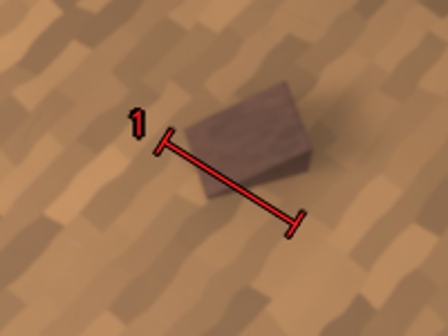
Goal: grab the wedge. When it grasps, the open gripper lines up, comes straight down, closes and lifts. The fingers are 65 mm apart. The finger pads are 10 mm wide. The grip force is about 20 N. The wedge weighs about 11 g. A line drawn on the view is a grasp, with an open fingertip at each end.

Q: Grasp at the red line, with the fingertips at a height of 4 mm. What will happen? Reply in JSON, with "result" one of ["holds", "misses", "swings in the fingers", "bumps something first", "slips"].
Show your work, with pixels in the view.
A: Open fingertips: (164, 141) and (295, 224)
Way in: clear.
The fingers overlap it by 7 mm from their tips.
They meet a corner or a slope.
That's too steep for friction to hold.
Answer: {"result": "slips"}
